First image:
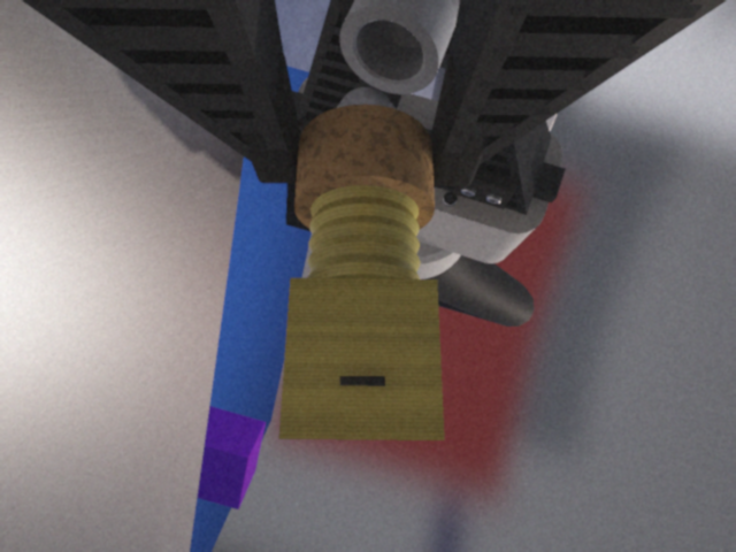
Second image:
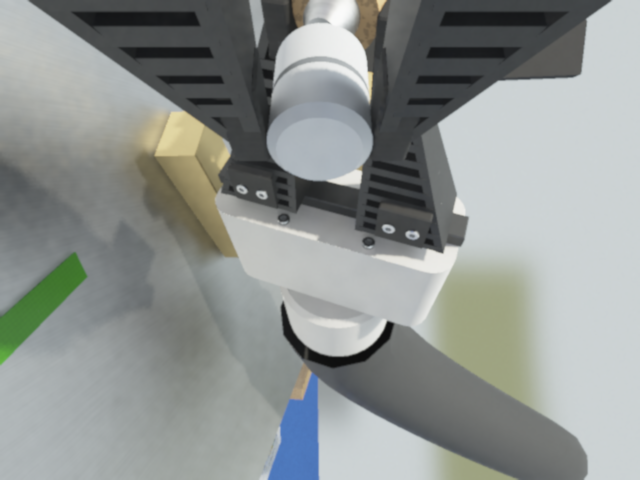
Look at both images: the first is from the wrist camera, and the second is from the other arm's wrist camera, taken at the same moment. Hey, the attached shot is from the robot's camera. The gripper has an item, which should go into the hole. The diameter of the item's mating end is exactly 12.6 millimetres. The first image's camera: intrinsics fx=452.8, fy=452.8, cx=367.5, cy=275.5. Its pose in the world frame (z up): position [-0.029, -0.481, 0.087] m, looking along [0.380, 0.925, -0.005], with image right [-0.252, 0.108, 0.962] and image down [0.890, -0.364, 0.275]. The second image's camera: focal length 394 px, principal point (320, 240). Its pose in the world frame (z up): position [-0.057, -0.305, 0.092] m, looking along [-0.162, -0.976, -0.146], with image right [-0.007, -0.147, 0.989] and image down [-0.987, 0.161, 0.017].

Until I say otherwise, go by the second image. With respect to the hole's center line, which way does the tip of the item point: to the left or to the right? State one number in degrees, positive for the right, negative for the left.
-19

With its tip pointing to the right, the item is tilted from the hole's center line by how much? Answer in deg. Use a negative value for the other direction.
-19

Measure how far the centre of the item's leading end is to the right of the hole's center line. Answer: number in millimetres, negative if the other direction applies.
0.0
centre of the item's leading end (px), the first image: (366, 104)
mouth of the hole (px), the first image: (388, 54)
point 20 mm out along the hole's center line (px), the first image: (349, 141)
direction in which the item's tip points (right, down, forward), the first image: [0.01, -0.94, 0.34]
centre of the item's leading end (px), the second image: (321, 35)
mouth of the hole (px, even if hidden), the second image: (321, 68)
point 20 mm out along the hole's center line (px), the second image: (322, 15)
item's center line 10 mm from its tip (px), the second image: (335, 12)
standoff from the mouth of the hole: 11.9 mm
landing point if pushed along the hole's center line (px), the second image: (321, 68)
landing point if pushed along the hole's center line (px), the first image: (388, 53)
